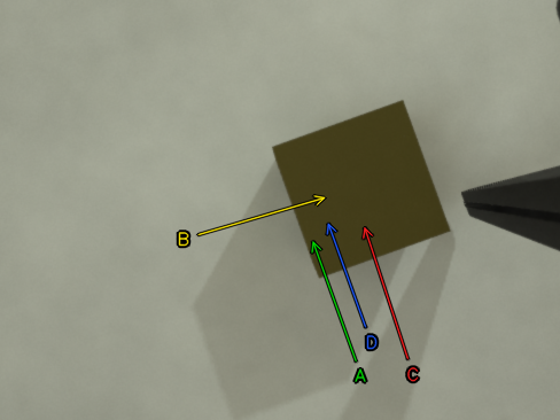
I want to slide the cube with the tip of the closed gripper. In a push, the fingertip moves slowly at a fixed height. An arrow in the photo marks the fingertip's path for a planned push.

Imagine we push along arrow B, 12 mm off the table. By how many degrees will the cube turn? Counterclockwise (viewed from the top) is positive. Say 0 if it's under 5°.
0

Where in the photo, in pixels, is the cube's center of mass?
[352, 190]

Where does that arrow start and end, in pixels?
From [198, 234] to [324, 197]
